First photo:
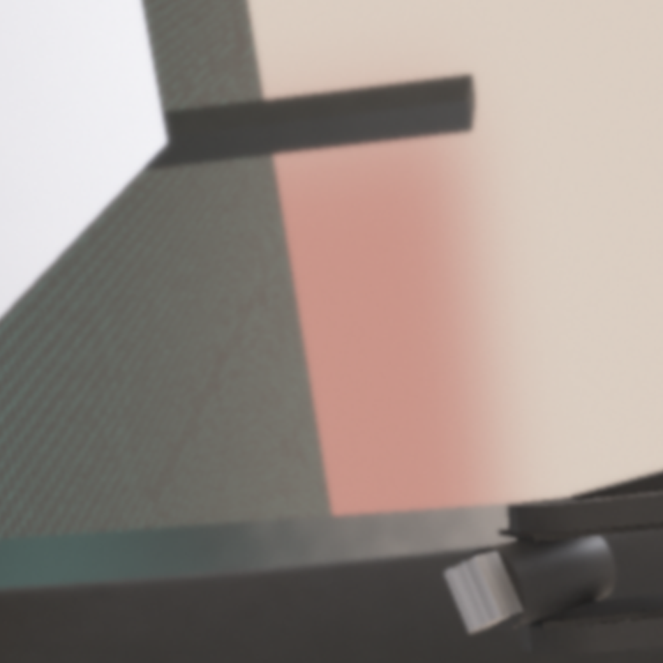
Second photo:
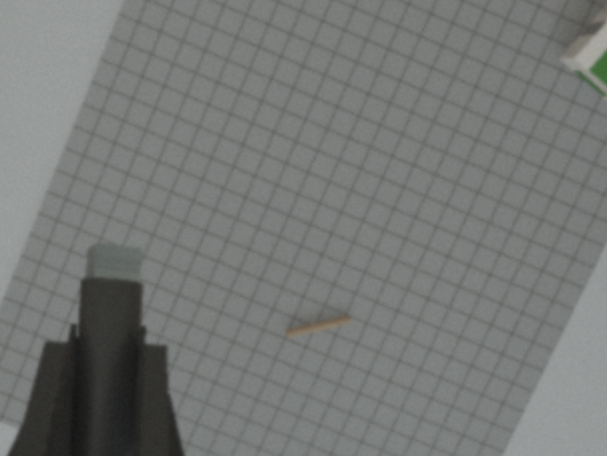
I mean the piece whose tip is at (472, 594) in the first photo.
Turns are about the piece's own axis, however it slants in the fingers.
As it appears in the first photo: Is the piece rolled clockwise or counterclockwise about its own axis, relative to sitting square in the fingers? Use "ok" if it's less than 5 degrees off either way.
Counterclockwise
